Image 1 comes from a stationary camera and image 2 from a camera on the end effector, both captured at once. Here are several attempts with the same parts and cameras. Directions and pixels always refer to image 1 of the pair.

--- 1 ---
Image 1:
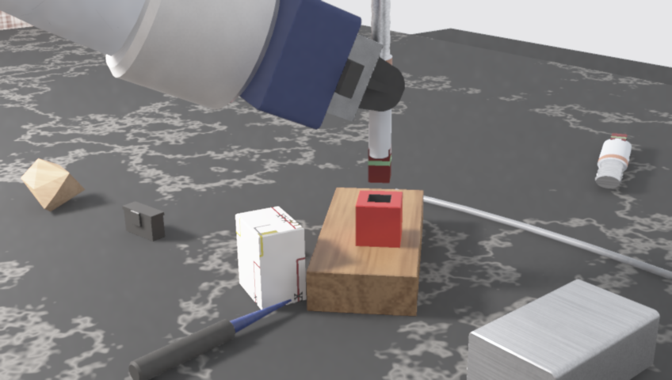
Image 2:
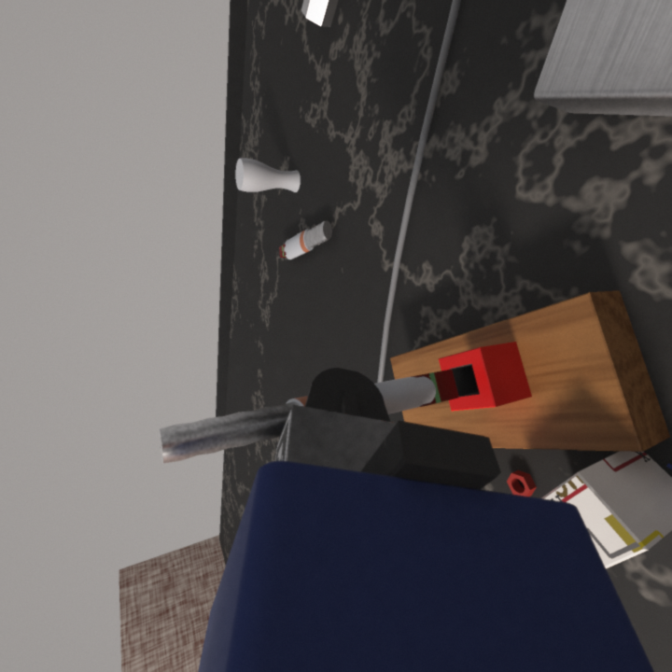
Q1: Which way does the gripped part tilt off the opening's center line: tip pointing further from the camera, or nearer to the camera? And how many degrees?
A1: 0 degrees
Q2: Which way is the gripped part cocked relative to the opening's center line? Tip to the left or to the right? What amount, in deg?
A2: 0 degrees
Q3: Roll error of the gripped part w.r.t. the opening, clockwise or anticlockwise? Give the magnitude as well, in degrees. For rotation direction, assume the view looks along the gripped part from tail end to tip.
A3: 0 degrees
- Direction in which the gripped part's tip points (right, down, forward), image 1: [0.01, 0.94, 0.35]
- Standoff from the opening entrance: 9.6 mm

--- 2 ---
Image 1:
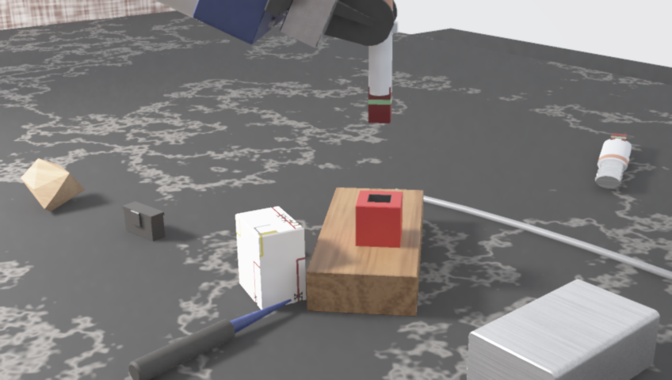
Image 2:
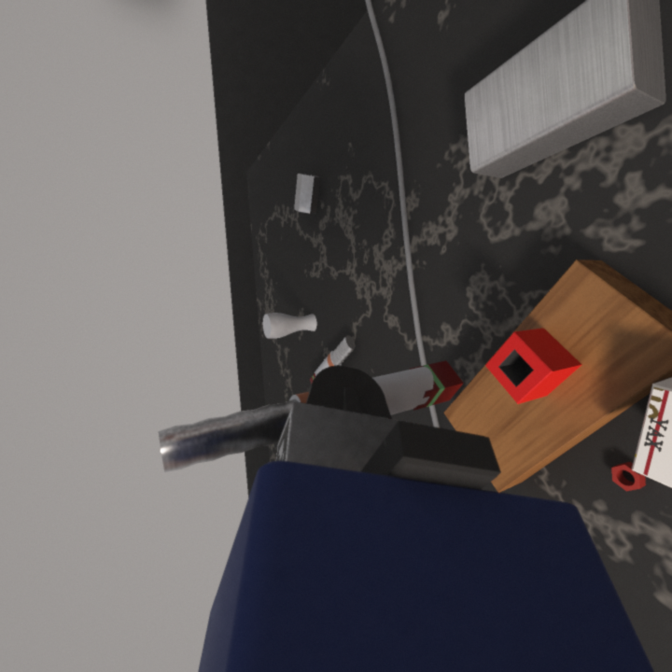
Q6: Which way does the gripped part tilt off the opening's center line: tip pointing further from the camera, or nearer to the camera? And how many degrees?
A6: 3 degrees nearer
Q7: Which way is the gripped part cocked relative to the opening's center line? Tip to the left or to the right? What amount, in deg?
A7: 0 degrees
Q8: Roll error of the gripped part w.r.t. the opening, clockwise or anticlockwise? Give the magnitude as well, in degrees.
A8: 0 degrees
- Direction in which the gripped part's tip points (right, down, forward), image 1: [0.01, 0.95, 0.30]
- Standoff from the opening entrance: 38.7 mm

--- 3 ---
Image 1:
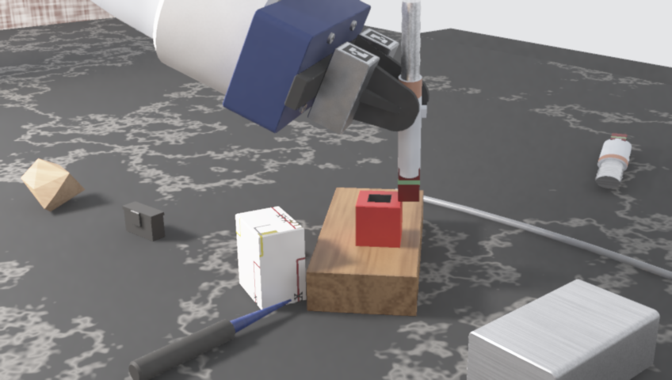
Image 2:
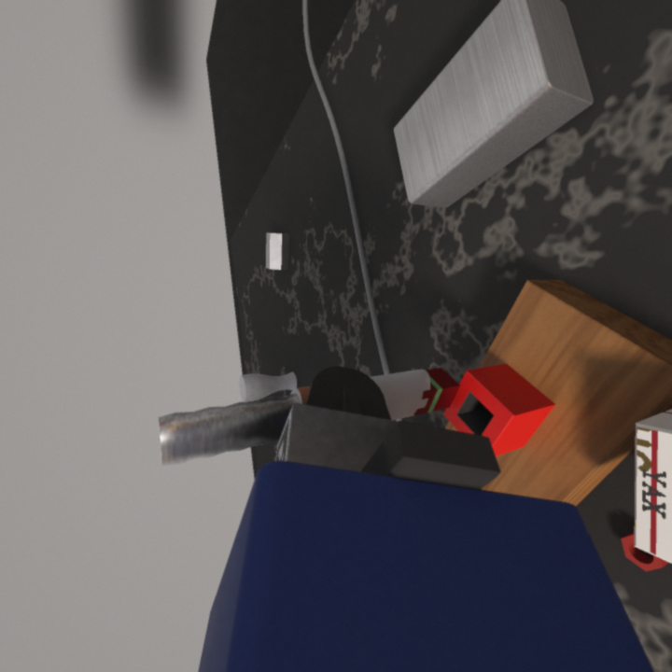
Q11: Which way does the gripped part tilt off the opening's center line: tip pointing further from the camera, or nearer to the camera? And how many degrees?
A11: 0 degrees
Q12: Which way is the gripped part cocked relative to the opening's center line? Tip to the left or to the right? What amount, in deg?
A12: 0 degrees
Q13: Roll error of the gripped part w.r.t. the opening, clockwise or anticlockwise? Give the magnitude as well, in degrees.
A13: 3 degrees anticlockwise
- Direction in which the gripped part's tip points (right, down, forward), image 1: [0.02, 0.93, 0.36]
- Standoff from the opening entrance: 0.6 mm
